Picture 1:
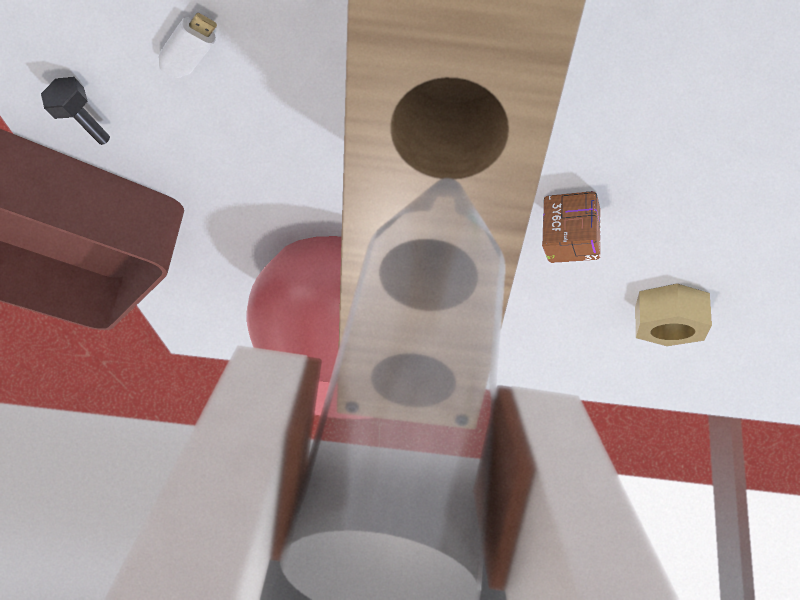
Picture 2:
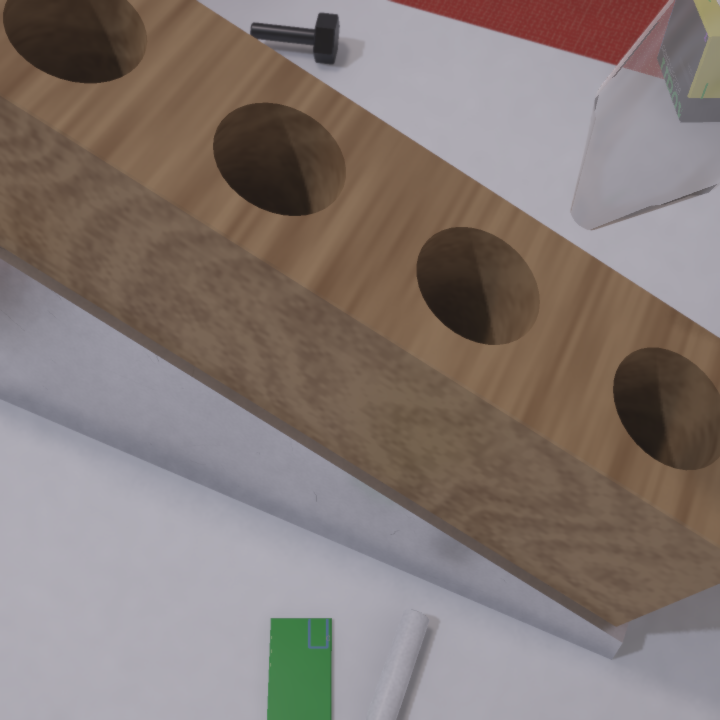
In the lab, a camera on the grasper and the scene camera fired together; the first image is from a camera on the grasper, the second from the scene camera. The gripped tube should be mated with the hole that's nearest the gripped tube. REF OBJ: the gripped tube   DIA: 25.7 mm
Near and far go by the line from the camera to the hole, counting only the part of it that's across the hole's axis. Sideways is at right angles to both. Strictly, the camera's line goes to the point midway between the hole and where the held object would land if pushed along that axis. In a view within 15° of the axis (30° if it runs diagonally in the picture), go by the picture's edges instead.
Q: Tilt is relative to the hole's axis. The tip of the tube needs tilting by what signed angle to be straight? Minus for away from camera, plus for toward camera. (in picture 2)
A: -3°

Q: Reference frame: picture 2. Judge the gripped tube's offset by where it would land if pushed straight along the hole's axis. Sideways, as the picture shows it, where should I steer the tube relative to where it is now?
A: Further left
